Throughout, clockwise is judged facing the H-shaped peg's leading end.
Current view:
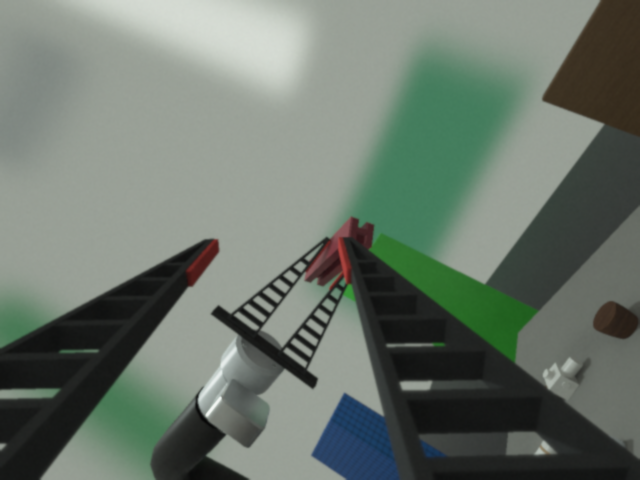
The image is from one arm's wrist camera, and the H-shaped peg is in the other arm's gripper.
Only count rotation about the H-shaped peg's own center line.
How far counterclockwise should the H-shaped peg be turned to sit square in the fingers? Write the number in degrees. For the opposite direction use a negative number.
-22
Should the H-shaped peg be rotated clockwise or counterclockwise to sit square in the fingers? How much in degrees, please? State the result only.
Clockwise, 22°
